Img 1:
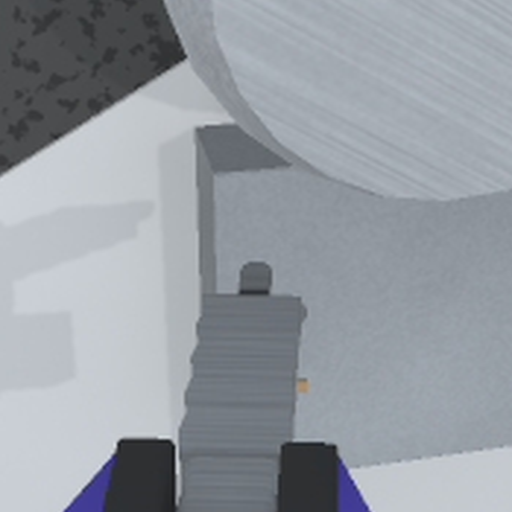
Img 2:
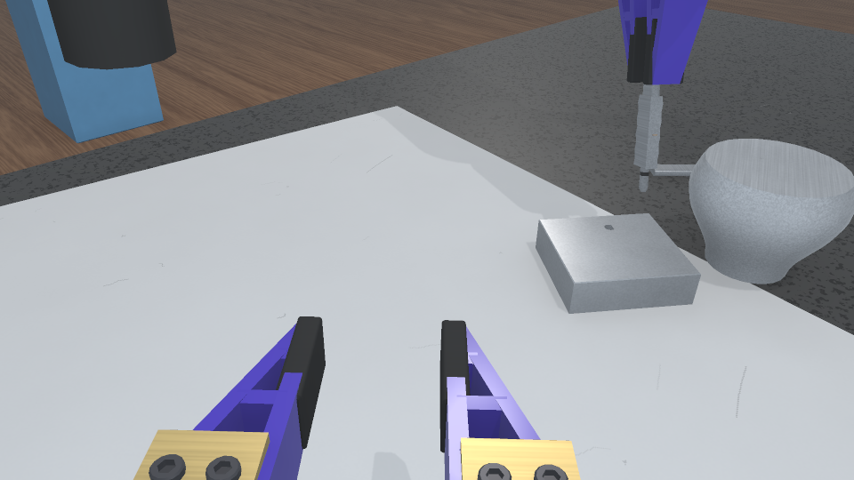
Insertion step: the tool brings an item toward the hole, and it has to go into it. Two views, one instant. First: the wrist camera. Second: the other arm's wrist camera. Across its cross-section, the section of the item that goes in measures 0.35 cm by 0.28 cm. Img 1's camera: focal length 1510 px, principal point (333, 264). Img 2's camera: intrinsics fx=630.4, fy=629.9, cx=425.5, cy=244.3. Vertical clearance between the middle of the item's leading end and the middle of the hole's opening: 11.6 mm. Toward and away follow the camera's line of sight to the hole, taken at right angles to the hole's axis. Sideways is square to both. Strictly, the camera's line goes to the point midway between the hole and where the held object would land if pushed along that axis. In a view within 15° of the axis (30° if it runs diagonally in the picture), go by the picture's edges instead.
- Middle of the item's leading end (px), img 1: (257, 266)
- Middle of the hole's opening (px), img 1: (291, 314)
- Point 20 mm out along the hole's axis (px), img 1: (330, 406)
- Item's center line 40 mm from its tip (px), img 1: (230, 495)
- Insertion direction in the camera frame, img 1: [-0.24, -0.49, 0.84]
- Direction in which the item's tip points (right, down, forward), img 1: [0.02, -0.51, 0.86]
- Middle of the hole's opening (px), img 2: (609, 227)
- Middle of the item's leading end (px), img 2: (643, 191)
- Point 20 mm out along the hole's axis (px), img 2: (618, 181)
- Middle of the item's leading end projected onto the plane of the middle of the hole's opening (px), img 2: (637, 216)
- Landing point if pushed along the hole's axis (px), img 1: (237, 218)
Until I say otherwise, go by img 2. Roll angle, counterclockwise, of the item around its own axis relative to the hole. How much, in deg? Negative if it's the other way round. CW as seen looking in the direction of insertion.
0
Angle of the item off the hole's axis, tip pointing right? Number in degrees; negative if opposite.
+7
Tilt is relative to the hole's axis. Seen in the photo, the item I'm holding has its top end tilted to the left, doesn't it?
Yes
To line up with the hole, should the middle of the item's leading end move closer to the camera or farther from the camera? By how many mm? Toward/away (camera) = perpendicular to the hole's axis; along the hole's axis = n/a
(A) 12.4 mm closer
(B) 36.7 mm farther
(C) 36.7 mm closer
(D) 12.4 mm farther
A
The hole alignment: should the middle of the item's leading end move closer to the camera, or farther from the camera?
Closer
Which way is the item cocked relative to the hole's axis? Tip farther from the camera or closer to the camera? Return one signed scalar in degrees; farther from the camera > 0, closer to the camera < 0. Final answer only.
-13
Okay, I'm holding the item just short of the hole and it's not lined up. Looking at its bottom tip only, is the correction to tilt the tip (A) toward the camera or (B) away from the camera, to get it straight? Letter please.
B
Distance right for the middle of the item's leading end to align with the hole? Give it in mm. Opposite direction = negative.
-9.6
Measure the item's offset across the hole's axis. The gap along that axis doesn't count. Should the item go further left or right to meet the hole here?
left
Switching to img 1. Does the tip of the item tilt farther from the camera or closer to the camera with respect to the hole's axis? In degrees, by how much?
Farther, 5 degrees
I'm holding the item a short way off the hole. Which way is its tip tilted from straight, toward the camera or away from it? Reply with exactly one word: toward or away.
away
